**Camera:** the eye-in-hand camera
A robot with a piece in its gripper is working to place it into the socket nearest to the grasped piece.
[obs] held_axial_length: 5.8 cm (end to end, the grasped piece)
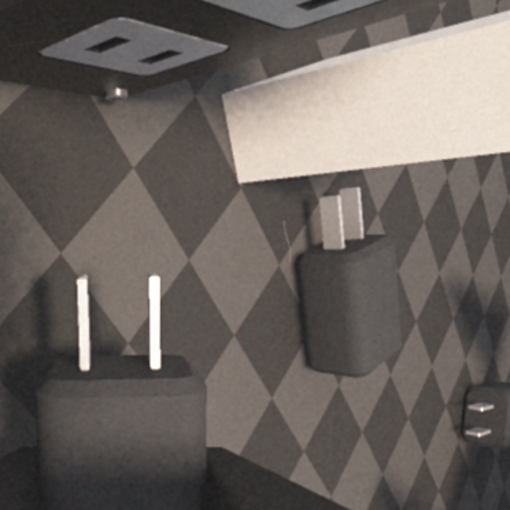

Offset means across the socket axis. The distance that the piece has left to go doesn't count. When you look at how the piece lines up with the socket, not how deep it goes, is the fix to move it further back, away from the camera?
Yes
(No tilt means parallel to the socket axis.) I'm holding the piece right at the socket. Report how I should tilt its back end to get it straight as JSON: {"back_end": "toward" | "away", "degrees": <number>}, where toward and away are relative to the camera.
{"back_end": "toward", "degrees": 2}
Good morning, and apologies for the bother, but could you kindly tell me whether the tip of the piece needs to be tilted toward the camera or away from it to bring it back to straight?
Away
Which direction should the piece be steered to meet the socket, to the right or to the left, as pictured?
It should be steered to the right.
